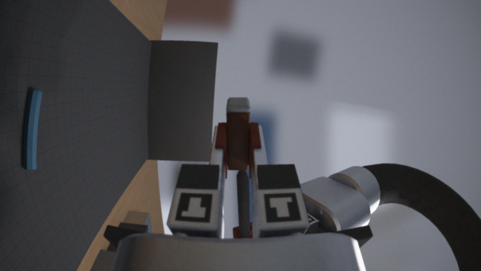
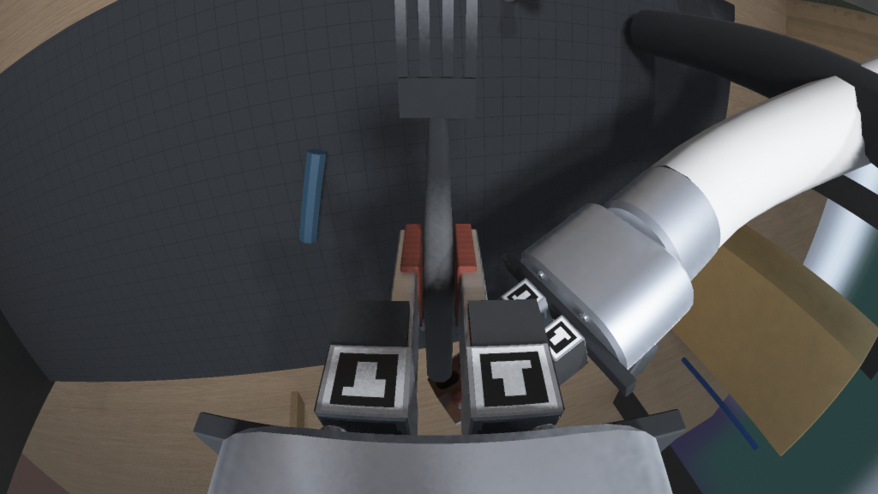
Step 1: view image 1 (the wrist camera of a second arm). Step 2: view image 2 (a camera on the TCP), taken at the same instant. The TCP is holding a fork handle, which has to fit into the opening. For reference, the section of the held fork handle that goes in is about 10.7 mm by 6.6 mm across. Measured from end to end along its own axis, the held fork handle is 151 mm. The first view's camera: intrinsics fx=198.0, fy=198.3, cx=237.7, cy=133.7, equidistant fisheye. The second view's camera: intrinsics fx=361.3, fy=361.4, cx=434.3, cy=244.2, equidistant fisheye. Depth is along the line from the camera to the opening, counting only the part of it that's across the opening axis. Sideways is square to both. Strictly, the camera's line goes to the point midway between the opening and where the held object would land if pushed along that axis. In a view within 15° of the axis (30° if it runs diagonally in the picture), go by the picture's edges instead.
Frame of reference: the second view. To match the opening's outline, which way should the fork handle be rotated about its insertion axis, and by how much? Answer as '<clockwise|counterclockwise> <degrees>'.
counterclockwise 29
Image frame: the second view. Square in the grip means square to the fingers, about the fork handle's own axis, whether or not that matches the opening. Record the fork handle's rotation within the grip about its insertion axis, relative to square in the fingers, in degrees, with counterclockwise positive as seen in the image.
-5°
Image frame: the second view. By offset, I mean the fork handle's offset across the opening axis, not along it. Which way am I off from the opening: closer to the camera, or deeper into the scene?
Closer to the camera.
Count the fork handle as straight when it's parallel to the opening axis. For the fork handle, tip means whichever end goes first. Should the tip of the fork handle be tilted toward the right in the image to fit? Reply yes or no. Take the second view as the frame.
yes
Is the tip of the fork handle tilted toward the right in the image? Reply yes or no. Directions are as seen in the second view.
no
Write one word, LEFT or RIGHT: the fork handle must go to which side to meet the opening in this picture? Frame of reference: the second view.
RIGHT
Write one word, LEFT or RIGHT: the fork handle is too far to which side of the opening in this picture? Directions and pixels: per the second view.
LEFT
